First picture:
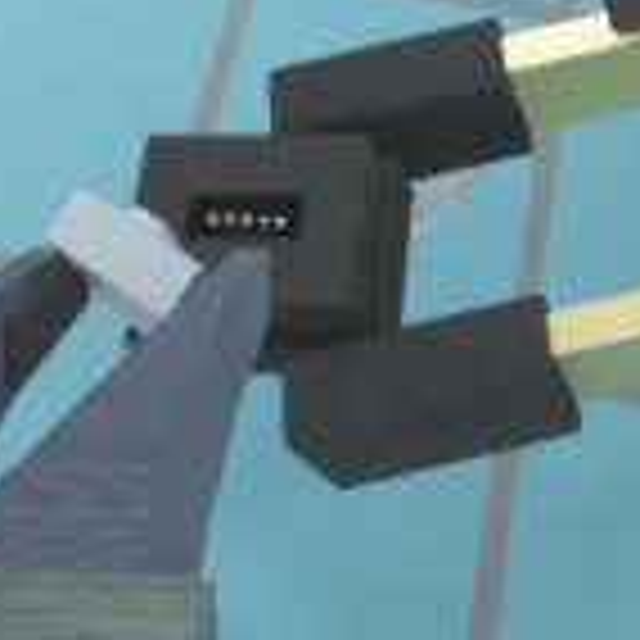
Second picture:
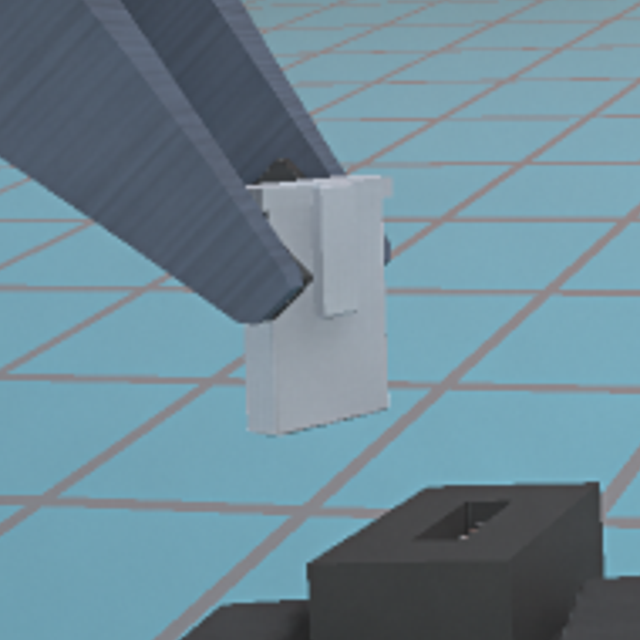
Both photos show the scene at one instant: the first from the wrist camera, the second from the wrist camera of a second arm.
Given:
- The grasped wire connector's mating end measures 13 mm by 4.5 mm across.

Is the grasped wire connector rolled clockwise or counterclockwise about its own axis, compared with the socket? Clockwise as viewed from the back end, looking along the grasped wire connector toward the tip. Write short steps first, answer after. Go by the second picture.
Across its tip, its midline runs from (260, 435) to (375, 407)
Matched to the socket, that would run from (287, 437) to (349, 406)
So it's rolled about 27° clockwise
Answer: clockwise
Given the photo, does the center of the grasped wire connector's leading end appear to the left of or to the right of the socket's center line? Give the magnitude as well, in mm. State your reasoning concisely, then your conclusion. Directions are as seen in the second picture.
Tip at (319, 421), socket at (464, 519)
Gap along the axis ≈ 9.4 mm
Pushed straight in, it lands at (325, 519)
Its miss has a component of 139.2 px left
Scale that way ≈ 11.15 px/mm
Offset = 139.2 / 11.15 = 12.5 mm
Answer: 12.5 mm left
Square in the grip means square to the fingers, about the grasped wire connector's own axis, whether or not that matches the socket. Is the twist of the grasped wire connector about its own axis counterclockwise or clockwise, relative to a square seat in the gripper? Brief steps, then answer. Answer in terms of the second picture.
Across its tip, its midline runs from (260, 435) to (375, 407)
Square in the fingers, that would run from (287, 437) to (349, 406)
So it's rolled about 27° clockwise
Answer: clockwise
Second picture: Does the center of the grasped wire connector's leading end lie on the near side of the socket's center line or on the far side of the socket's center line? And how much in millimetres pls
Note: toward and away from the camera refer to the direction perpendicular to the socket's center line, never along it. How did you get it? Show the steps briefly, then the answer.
The second picture: tip at (319, 421), socket at (464, 519)
The first picture: tip at (184, 331), socket at (243, 215)
Let g be the gap along the axis, d the offset away from the second picture's camera, and s the offset to the right in the second picture
s ≈ -12.5 mm
In the second picture it looks 10.6 mm out along the axis: 0.97 g + 0.24 d + 0.01 s = 10.6
In the first picture it looks -10.6 mm across the axis (right is positive): -0.94 d + 0.34 s = -10.6
Solving: g = 9.4 mm, d = 6.8 mm
Answer: 6.8 mm to the far side
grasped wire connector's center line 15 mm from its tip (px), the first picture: (144, 280)
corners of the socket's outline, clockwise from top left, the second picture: (410, 540), (465, 501), (514, 500), (463, 539)
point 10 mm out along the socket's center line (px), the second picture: (458, 413)
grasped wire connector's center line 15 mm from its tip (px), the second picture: (315, 264)
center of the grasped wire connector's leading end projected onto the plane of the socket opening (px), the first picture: (209, 355)
